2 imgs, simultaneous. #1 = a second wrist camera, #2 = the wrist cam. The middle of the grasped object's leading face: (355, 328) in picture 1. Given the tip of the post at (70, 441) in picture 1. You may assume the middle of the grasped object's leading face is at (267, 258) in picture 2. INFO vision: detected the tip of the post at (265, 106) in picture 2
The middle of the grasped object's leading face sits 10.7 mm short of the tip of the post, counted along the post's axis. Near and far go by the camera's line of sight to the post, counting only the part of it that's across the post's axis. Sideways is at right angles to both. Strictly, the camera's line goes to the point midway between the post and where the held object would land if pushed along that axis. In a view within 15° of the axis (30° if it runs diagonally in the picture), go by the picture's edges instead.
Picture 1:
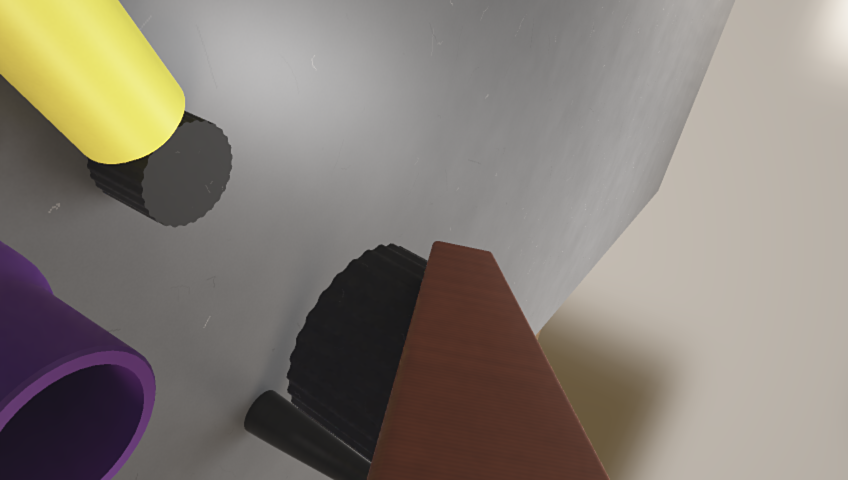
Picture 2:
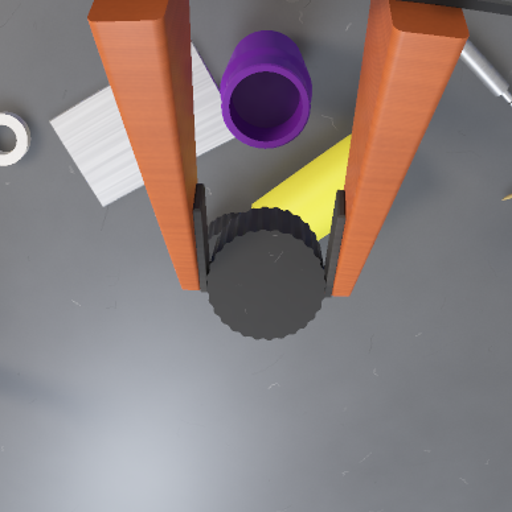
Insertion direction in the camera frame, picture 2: [-0.02, -0.55, 0.83]
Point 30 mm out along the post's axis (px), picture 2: (265, 132)
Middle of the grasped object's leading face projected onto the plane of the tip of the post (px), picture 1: (301, 298)
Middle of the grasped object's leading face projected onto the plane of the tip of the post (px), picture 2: (267, 243)
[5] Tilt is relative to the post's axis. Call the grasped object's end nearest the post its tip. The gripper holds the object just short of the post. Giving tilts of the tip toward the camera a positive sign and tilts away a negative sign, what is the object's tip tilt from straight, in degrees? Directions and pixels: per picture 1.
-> -2°
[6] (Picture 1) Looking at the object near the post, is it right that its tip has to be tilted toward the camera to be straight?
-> Yes
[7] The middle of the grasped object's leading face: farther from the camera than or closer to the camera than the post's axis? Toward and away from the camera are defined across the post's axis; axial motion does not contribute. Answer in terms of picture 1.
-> Farther
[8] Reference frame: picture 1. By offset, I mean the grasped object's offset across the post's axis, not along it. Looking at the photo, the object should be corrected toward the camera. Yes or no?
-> Yes
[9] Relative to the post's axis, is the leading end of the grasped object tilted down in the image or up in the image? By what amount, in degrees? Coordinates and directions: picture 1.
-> 3° up
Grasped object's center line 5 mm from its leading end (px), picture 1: (380, 344)
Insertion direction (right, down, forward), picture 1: [-0.84, -0.39, 0.38]
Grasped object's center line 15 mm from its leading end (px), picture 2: (266, 278)
